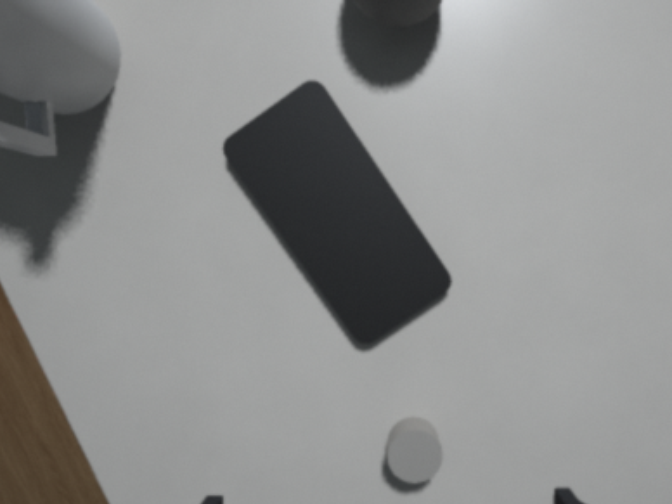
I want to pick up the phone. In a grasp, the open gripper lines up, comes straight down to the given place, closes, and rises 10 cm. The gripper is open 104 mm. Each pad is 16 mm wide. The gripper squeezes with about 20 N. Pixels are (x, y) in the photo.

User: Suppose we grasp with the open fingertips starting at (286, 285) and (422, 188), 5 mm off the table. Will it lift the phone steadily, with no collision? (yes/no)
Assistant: yes
